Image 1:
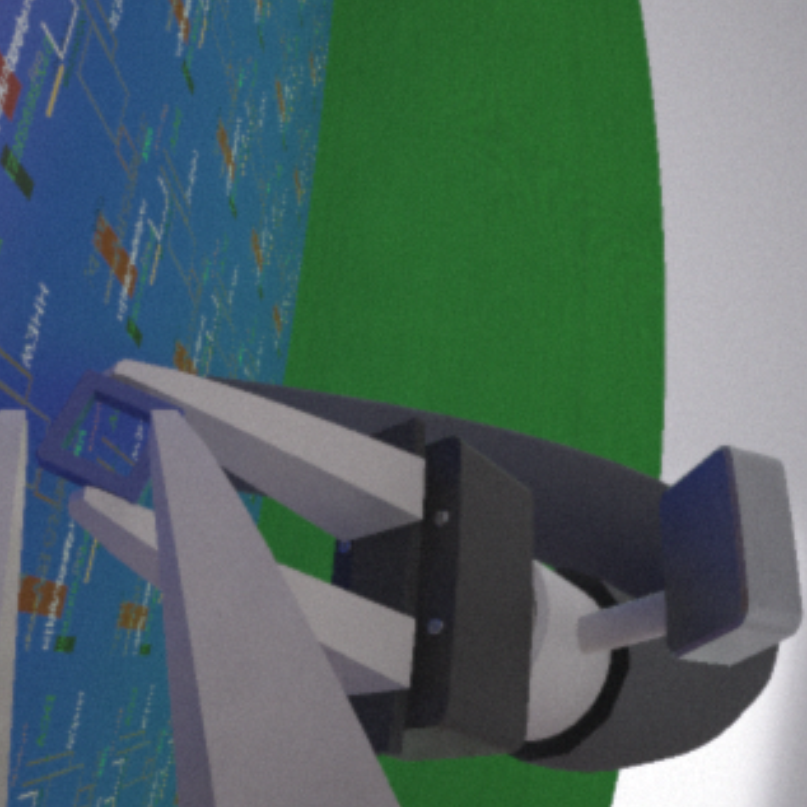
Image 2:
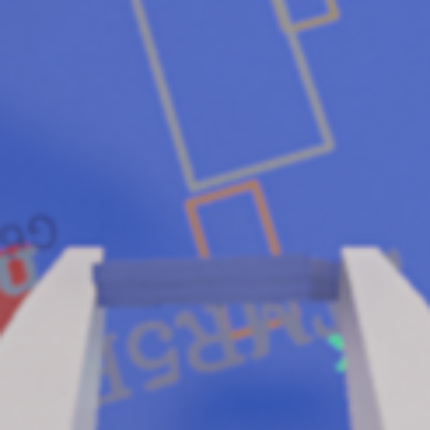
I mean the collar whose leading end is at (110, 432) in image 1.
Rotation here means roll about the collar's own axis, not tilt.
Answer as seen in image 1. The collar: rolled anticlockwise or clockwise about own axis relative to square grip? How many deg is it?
15° clockwise
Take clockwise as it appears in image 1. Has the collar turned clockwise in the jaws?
Yes
